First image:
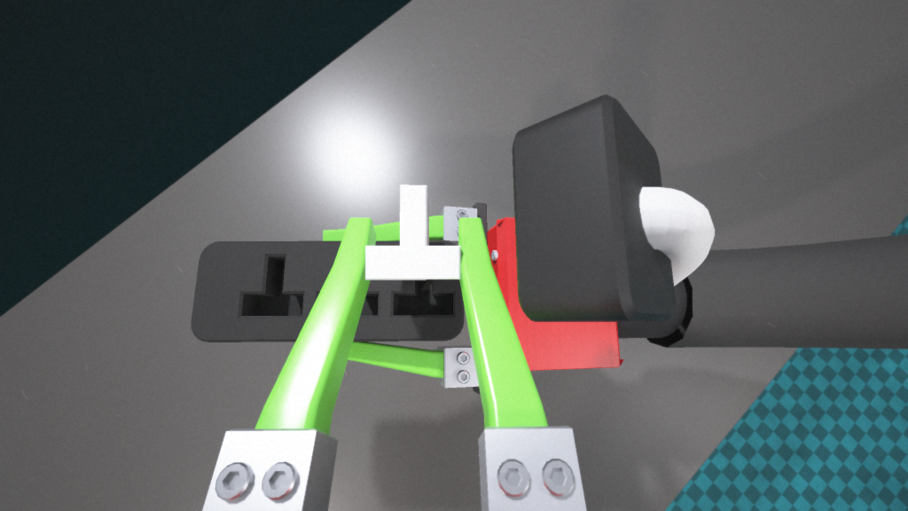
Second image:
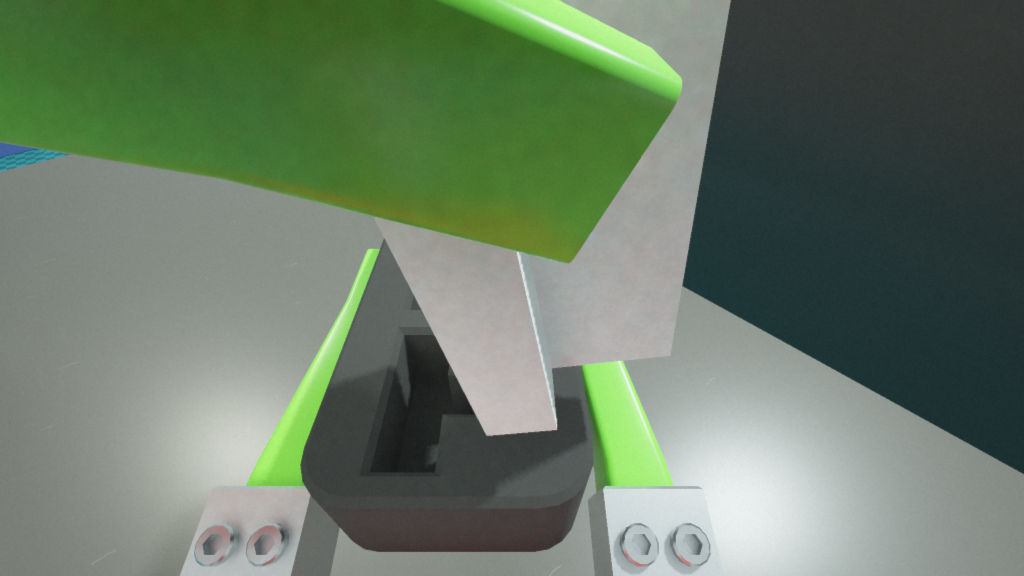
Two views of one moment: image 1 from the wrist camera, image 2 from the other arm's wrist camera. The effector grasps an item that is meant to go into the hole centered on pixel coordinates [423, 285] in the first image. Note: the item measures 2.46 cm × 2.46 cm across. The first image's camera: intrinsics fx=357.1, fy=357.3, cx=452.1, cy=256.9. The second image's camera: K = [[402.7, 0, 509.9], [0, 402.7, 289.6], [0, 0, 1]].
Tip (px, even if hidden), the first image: [420, 241]
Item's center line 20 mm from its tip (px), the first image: [418, 238]
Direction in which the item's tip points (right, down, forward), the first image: [-0.05, 0.00, 1.00]
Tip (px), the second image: [574, 346]
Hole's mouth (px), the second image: [465, 390]
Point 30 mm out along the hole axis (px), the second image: [444, 237]
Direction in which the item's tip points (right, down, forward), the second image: [0.18, 0.69, 0.70]
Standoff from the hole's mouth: 10 mm
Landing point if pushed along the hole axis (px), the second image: [567, 386]
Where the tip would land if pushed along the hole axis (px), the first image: [422, 246]
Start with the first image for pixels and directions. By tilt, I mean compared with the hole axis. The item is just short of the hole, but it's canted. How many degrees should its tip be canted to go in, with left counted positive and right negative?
-2.3°
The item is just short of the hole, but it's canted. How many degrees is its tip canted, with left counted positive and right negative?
+2.3°
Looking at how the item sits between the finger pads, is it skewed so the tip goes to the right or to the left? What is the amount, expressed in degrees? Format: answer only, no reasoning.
Left, 2.2°
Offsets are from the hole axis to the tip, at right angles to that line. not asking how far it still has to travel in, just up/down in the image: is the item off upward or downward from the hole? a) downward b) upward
b
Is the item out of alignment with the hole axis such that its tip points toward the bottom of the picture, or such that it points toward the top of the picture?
Up
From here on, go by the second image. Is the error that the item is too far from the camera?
Yes
